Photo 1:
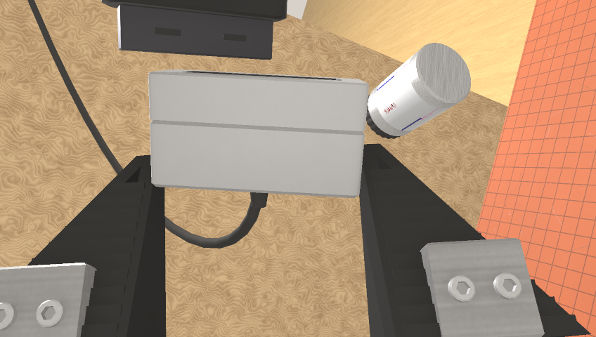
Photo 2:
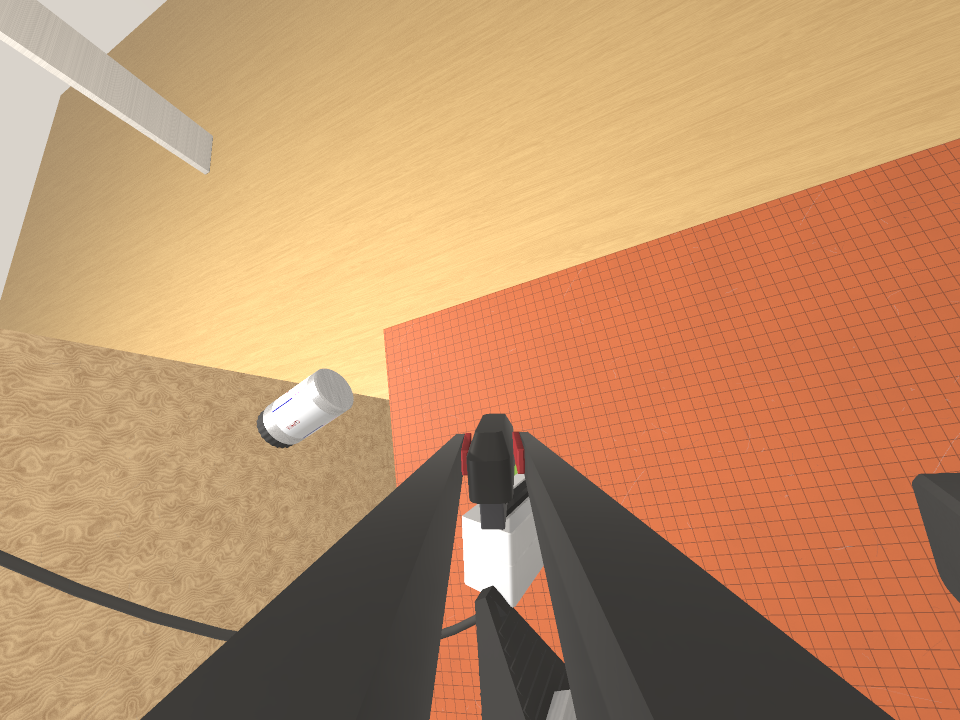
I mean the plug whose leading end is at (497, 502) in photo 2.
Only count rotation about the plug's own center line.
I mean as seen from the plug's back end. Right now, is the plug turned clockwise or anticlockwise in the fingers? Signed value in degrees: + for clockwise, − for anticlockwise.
6
